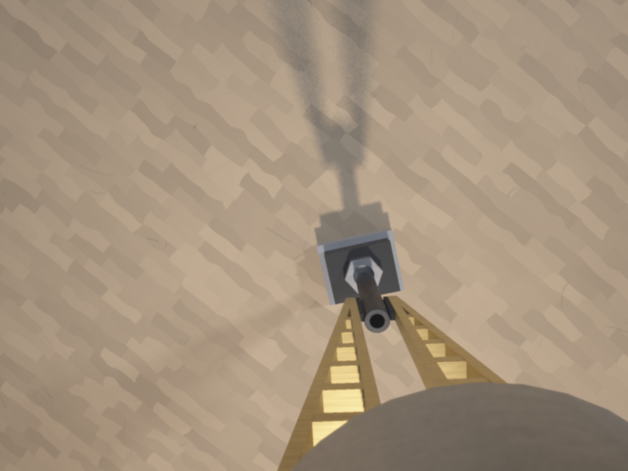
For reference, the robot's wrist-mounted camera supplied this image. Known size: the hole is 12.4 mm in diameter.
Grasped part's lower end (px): (365, 281)
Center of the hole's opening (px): (363, 275)
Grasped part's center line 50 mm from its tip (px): (374, 313)
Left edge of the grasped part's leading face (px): (355, 280)
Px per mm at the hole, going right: 1.7
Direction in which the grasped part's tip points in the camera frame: [0.05, -0.16, 0.99]
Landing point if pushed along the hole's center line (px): (364, 278)
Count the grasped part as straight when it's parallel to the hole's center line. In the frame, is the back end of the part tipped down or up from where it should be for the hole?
down
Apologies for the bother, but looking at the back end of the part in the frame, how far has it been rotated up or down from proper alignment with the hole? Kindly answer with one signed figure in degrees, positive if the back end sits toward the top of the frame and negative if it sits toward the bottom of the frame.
-2°
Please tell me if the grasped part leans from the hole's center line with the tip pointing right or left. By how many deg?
Right, 1°
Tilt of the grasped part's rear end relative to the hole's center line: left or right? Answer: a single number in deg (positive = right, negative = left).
-1
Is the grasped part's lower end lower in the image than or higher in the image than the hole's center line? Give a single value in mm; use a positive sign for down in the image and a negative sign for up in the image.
1.4
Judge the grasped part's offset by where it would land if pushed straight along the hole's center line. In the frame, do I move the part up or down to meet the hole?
up
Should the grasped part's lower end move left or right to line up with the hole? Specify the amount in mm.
Left, 0.3 mm
